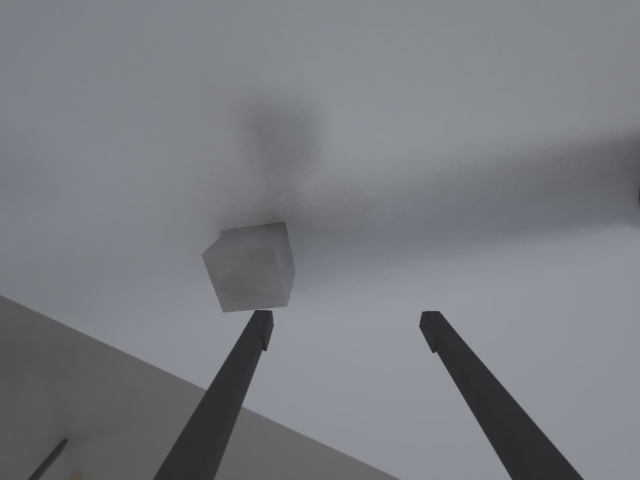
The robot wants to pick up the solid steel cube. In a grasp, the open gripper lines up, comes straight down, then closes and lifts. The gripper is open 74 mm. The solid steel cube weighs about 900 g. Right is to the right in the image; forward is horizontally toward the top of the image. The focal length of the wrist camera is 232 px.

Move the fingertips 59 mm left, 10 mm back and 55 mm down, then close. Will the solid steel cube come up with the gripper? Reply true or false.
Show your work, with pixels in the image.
Open fingertips: [212, 275] and [310, 275]
Their height above the table: 36 mm
Way in: clear.
The fingers overlap it by 13 mm from their tips.
Width at the pads: 49 mm
Once gripped, the pads press on it about 5° from head-on.
Weight: about 900 g
Center of mass: [256, 264], 3 mm horizontally from the middle of where it's gripped
The pads can hold that.
Answer: true

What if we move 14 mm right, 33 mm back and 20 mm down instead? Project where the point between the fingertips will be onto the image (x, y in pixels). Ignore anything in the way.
[363, 336]

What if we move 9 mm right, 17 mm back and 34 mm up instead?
[373, 412]

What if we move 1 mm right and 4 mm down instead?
[347, 312]

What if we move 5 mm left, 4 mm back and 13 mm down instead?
[335, 307]

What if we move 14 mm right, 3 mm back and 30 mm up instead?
[388, 379]

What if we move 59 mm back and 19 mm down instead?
[340, 367]
